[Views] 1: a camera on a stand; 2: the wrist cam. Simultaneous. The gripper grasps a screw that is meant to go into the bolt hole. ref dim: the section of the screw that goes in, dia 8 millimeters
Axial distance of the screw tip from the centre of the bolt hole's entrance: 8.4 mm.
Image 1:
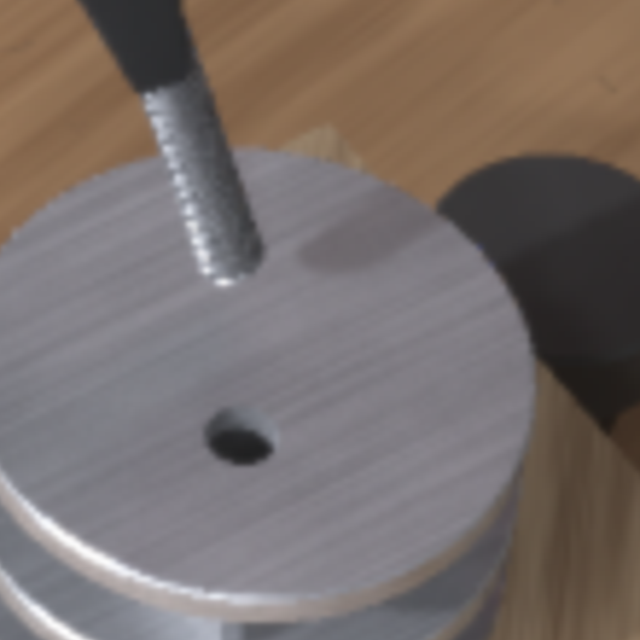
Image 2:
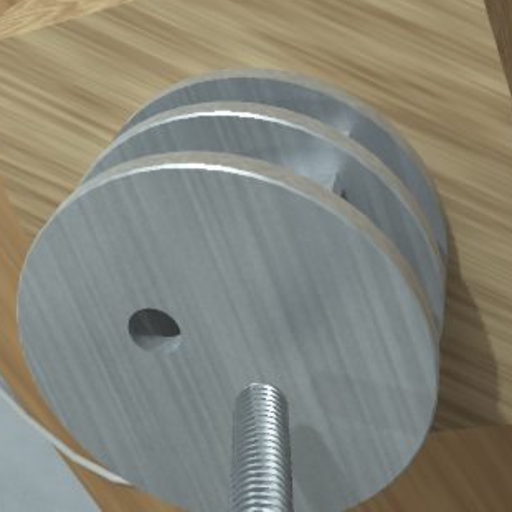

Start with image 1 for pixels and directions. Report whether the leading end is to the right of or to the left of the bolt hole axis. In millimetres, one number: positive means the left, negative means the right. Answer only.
3.0
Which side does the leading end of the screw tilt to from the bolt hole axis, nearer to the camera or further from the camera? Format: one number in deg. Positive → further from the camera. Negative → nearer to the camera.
-6
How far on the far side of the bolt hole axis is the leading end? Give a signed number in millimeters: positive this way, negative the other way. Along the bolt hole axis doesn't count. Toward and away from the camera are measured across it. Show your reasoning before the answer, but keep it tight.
Image 1: leading end at [234, 261], bolt hole at [242, 435]
Image 2: leading end at [261, 406], bolt hole at [154, 331]
Let g be the gap along the axis, d the offset away from image 1's camera, and s the offset to the right in image 1
s ≈ -3.0 mm
In image 1 it looks 20.2 mm out along the axis: 0.61 g + 0.8 d = 20.2
In image 2 it looks 18.7 mm across the axis (right is positive): 1.0 d + 0.08 s = 18.7
Solving: g = 8.3 mm, d = 18.9 mm
=> 18.9
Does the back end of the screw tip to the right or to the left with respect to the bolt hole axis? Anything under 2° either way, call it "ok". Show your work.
Leading end at [234, 261]
20 mm back along its center line: [191, 139]
If it were straight, that would be at [245, 152]
The difference has a component of 54.8 px to the left
At about 8.75 px/mm, that's 54.8 / 8.75 = 6.3 mm
Its back end leans asin(6.3 / 20) = 18° that way, so its leading end points to the right
=> left
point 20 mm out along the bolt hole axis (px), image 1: [253, 329]
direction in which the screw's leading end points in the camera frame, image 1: [0.31, 0.72, 0.61]
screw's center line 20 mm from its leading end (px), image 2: [260, 484]
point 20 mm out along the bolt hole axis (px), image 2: [108, 422]
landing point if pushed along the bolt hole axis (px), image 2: [272, 368]
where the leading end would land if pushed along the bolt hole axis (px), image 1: [229, 305]
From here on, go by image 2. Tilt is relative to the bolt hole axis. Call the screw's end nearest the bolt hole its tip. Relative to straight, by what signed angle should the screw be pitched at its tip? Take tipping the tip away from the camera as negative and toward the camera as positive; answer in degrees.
+18°
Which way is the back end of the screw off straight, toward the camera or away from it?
Toward the camera, by 18°.
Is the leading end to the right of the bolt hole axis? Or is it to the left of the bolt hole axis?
right
